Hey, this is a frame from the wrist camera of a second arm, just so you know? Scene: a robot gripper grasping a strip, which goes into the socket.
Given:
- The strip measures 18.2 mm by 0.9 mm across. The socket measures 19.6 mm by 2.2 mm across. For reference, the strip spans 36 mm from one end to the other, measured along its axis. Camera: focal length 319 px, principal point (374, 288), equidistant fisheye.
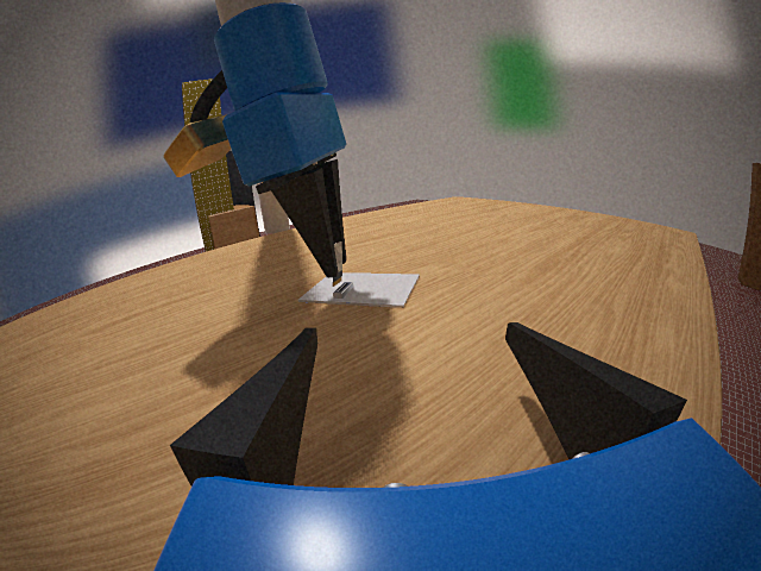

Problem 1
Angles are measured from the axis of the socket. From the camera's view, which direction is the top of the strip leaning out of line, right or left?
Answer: Right
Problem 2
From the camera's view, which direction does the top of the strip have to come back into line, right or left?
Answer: Left
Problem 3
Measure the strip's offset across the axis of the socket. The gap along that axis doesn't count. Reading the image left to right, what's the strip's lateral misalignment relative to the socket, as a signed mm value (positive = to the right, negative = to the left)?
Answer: -5 mm
